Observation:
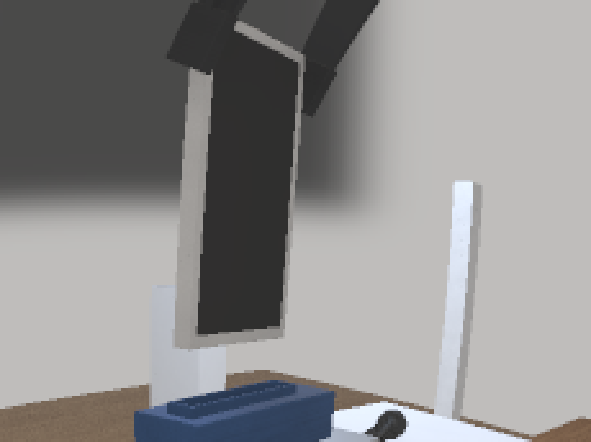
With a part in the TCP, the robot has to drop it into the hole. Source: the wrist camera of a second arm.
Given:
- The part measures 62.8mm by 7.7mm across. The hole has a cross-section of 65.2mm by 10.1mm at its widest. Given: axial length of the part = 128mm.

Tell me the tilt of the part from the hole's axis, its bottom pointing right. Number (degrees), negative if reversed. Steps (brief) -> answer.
Bottom at (233,341)
50 mm back along its center line: (241,217)
If it were straight, that would be at (237,217)
The difference has a component of 3.7 px right
At about 2.58 px/mm, that's 3.7 / 2.58 = 1.4 mm
Its top leans asin(1.4 / 50) = 2° that way, so its bottom points left
Answer: -2
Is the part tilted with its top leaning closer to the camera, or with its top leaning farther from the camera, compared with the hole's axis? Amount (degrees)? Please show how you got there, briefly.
If it were straight, the part would be seen about 83° from end-on
It's seen about 82° from end-on
Its top leans 83 - 82 = 1° closer to the camera, so its bottom points farther from the camera
Answer: 1° closer
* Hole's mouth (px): (237,391)
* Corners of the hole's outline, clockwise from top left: (172,401), (274,380), (292,383), (192,406)
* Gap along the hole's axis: 20.9 mm
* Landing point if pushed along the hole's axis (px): (231,392)
